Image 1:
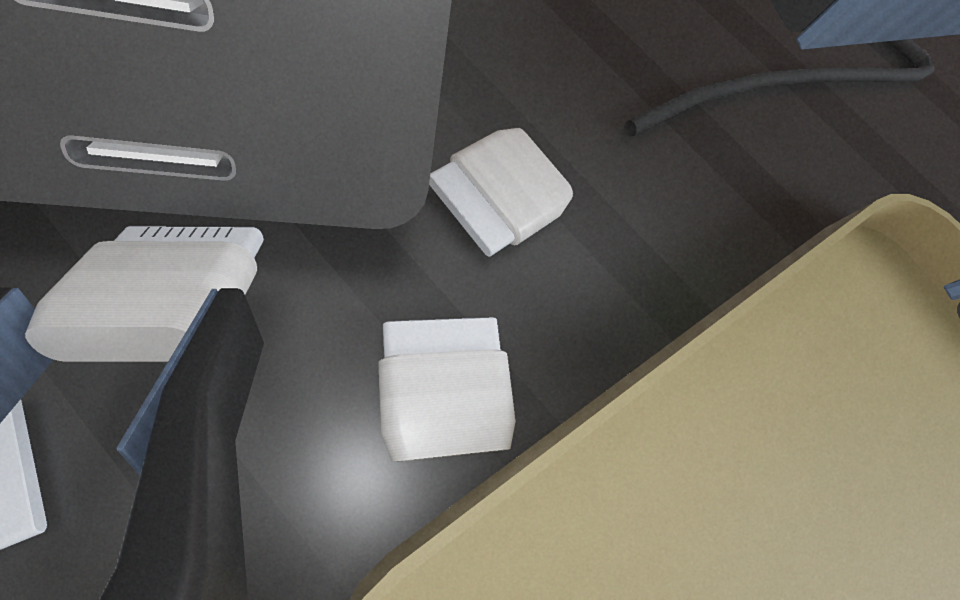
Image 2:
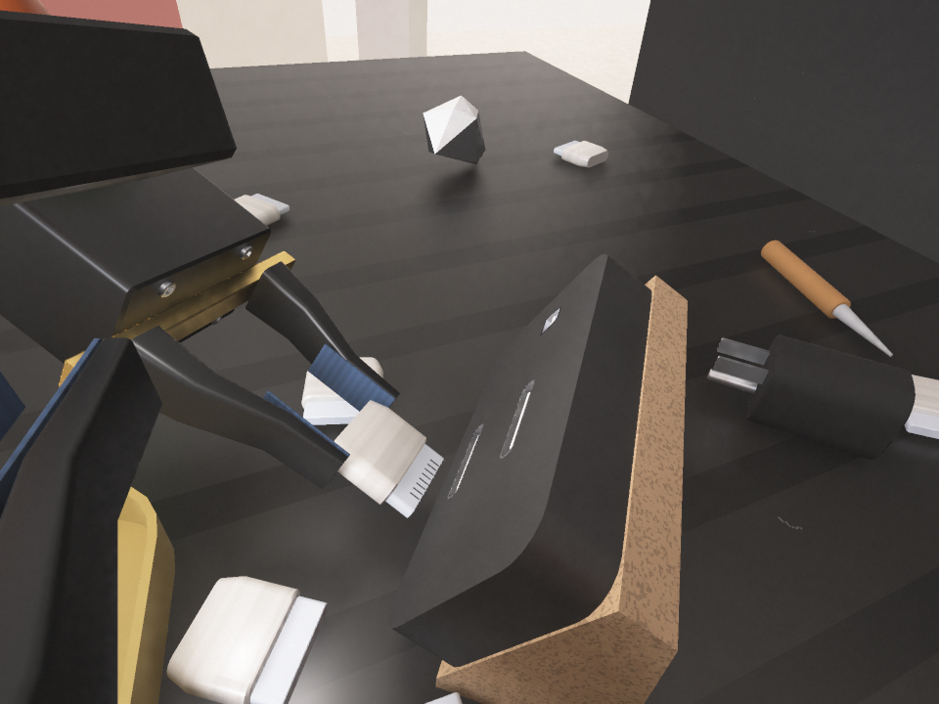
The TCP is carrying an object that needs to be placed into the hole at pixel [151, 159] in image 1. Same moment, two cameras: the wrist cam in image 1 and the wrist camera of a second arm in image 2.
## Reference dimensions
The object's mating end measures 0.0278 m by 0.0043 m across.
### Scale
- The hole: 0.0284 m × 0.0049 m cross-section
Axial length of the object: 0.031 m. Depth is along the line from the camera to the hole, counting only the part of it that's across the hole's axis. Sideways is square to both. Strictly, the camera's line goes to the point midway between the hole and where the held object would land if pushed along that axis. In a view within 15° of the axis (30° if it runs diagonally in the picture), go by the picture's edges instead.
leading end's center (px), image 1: (195, 234)
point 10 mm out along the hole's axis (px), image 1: (131, 183)
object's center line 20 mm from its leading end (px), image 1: (148, 298)
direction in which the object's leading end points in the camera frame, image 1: [-0.02, -0.67, 0.74]
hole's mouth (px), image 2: (466, 459)
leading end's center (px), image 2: (427, 486)
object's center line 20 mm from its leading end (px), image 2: (376, 447)
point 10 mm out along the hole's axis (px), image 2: (440, 441)
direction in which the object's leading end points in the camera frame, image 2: [0.78, 0.62, 0.04]
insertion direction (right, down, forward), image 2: [0.80, 0.58, 0.15]
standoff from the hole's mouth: 0.0037 m
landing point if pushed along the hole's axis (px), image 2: (436, 493)
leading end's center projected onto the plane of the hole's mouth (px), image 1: (200, 225)
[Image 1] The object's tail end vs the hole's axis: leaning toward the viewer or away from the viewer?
away
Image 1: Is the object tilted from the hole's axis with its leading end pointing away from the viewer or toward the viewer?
toward
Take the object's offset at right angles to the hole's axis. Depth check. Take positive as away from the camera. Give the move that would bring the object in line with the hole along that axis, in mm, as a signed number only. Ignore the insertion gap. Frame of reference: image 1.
-8.2
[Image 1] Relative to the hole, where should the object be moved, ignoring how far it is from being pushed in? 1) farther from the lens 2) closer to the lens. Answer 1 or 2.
2
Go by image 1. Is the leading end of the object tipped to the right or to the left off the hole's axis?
right
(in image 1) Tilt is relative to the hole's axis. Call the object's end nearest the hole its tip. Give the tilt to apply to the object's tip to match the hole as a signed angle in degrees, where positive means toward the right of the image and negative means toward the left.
-4°
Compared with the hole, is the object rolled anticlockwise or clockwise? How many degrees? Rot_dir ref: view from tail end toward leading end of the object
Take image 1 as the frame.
anticlockwise, 9°
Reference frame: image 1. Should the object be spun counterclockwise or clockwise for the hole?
Clockwise
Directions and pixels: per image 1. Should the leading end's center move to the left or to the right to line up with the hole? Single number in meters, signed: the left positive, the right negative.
0.0133
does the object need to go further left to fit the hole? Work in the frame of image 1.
yes
